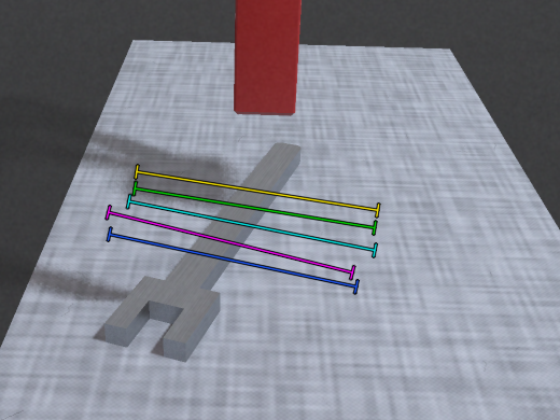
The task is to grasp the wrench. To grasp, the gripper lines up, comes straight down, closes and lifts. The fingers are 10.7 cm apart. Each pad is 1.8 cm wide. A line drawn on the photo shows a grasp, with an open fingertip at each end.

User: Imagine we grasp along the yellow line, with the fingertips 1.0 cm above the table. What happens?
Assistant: The fingers miss it, and close on air.
